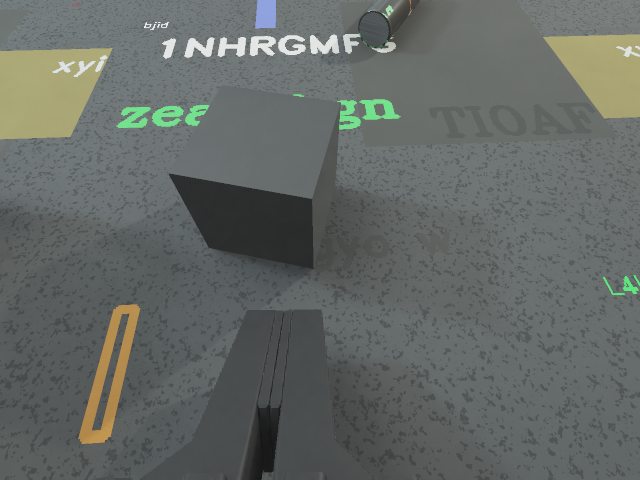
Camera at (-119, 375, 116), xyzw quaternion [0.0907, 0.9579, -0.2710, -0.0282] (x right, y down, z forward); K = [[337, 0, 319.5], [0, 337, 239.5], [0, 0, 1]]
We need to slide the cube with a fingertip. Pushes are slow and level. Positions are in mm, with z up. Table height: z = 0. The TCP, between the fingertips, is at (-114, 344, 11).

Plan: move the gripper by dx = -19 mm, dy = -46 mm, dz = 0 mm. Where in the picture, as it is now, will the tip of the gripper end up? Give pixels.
(317, 211)

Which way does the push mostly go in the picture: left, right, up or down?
up

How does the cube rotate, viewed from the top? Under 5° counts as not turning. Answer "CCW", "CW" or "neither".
CCW
